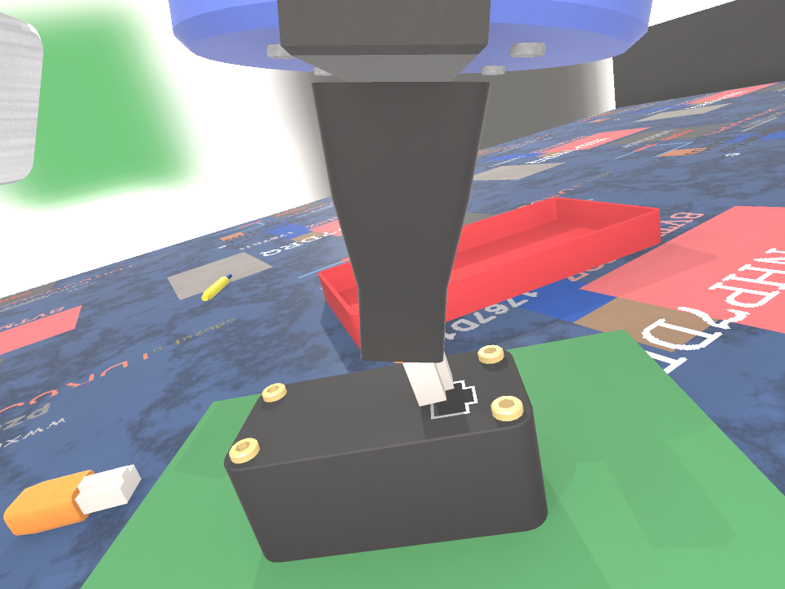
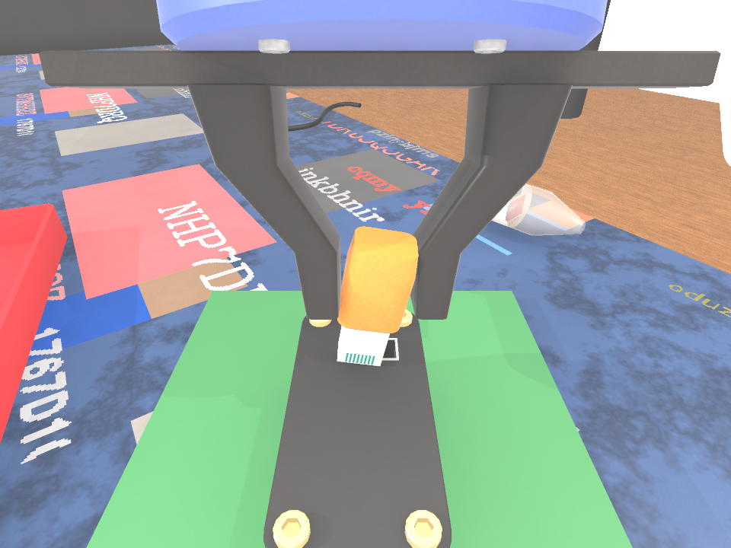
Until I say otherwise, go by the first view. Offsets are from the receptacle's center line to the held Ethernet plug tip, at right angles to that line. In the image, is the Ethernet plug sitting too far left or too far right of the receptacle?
Left
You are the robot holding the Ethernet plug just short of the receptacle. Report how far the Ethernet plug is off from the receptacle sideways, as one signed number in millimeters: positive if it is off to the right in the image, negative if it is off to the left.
-3 mm
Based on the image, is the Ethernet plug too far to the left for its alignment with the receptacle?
Yes
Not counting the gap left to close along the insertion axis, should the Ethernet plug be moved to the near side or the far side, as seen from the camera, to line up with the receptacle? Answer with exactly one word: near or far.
near
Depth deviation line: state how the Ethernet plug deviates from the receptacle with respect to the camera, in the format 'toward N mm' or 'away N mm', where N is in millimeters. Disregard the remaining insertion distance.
away 4 mm
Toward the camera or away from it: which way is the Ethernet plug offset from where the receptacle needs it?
Away
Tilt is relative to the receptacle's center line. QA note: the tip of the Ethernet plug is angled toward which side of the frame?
Right
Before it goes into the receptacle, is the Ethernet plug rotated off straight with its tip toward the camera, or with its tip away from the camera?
It's rotated with its tip away from the camera.
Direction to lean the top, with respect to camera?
Away from the camera.
